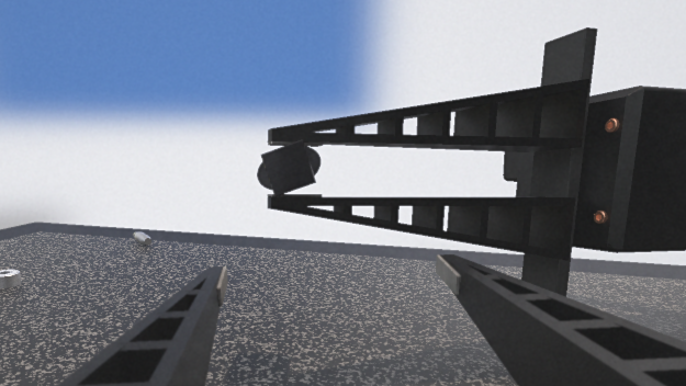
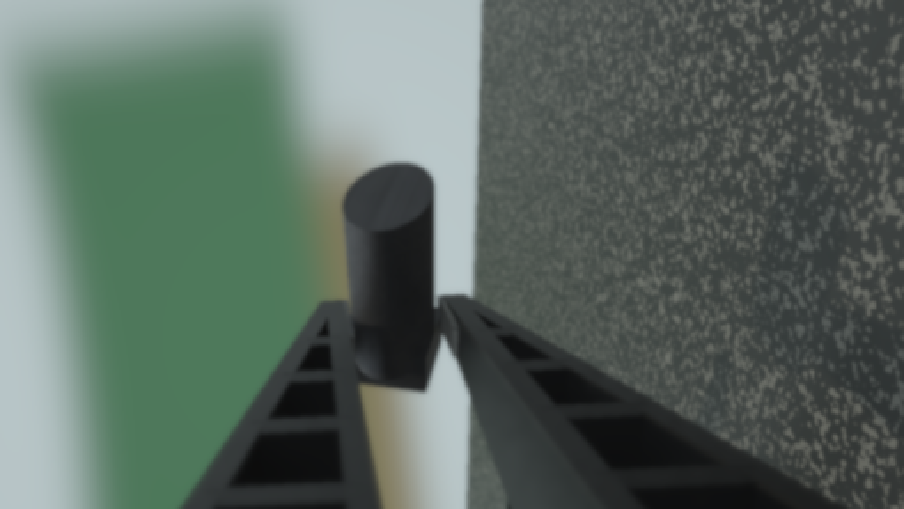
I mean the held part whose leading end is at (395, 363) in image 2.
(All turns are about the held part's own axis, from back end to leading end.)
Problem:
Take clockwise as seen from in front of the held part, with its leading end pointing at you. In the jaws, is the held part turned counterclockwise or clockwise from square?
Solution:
Counterclockwise

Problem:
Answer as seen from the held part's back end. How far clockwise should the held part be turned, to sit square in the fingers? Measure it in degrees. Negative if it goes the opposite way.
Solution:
-19

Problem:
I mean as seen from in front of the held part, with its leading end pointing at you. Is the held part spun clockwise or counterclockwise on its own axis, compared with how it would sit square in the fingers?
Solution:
Counterclockwise

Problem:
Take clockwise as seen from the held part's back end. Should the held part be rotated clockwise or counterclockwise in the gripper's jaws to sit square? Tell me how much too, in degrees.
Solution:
Counterclockwise, 19°
